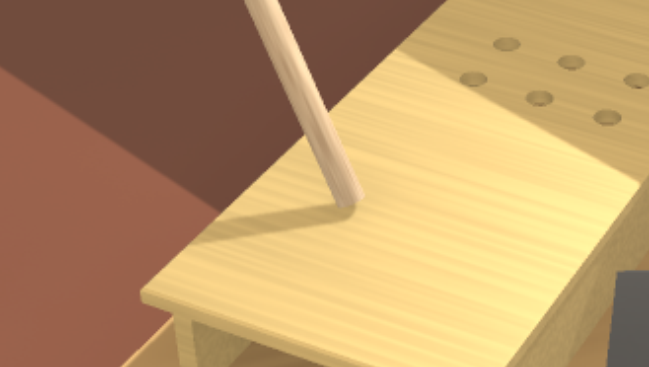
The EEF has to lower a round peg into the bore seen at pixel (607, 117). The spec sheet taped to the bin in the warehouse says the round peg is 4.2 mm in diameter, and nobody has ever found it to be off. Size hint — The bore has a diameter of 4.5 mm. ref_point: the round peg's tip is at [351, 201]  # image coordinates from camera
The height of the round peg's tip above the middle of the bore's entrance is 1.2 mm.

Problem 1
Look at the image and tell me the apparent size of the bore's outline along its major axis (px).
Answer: 29 px
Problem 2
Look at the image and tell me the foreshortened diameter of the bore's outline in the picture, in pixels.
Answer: 16 px
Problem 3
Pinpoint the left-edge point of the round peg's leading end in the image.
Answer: [337, 206]
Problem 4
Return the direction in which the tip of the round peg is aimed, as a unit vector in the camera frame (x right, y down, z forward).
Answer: [0.35, 0.89, 0.27]
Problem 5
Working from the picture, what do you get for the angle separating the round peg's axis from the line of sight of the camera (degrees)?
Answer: 77°
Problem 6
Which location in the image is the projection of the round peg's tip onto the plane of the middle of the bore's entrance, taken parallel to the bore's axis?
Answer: [351, 207]
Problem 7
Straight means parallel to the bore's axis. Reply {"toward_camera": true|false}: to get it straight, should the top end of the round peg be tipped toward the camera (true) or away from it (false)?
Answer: {"toward_camera": true}
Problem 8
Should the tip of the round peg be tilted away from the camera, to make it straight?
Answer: Yes
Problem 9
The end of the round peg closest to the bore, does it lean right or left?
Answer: It leans right.
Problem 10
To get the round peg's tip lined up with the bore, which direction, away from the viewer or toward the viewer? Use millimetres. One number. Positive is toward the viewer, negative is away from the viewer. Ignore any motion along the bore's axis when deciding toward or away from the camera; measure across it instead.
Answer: -22.8
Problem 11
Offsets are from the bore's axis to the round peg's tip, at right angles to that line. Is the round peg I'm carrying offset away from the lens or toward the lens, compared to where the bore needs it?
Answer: It's offset toward the lens.
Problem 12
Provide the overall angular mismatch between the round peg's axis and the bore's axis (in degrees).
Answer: 30°
